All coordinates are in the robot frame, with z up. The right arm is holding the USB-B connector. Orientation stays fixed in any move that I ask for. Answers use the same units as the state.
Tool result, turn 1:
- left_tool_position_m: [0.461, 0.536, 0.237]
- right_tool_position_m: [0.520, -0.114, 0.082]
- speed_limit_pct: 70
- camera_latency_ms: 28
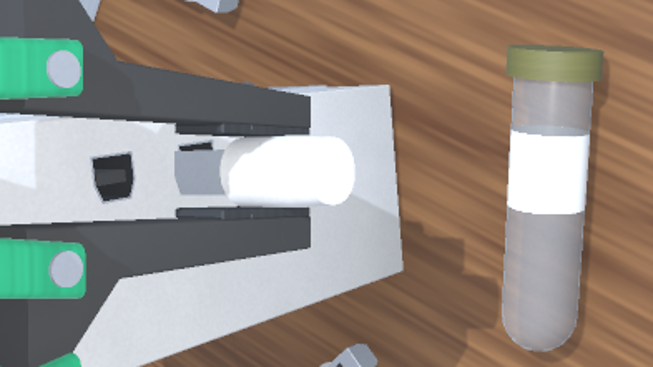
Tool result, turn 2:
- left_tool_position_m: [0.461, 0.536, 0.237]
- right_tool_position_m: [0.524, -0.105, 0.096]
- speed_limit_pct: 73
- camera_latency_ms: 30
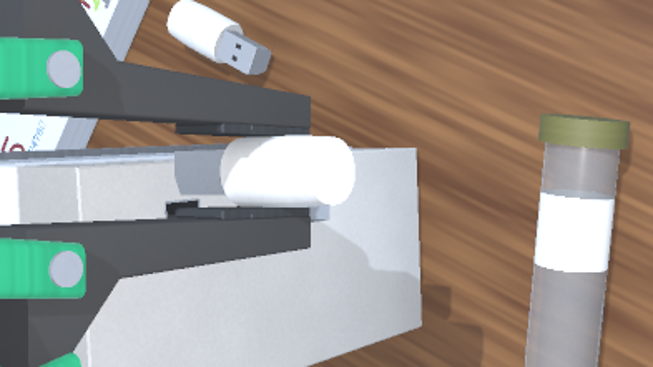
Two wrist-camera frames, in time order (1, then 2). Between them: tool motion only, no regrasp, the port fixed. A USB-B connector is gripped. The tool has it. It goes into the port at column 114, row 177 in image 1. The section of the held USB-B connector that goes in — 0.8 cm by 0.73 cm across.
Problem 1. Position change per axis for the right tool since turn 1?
[0.004, 0.009, 0.014]
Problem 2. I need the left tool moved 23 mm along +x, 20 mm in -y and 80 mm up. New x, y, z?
[0.484, 0.516, 0.317]
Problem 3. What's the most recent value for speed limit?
73%
